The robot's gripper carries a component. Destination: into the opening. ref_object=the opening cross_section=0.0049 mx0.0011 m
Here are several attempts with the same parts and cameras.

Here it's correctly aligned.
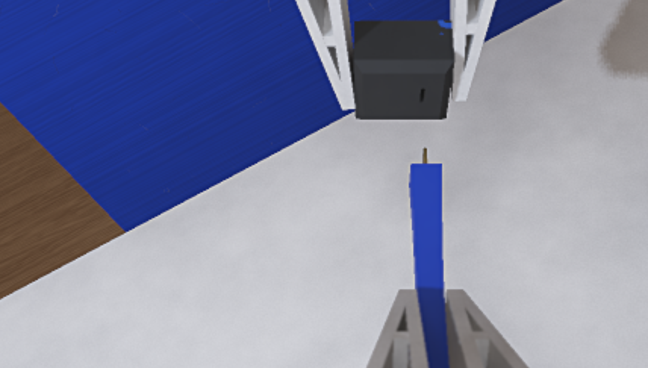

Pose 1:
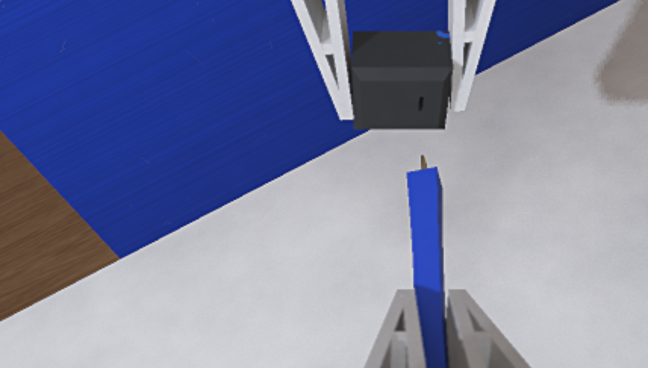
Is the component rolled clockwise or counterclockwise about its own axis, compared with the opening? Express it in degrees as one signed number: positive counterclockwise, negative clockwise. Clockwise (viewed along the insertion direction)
16
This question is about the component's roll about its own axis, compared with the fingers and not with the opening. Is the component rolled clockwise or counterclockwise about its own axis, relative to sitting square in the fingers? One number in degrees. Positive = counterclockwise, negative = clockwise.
16
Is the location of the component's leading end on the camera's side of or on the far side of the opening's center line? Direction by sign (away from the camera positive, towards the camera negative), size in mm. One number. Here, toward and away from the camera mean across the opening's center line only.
3.3
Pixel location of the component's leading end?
(423, 160)
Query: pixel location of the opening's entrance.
(420, 104)
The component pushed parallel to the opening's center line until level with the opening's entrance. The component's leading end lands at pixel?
(421, 113)
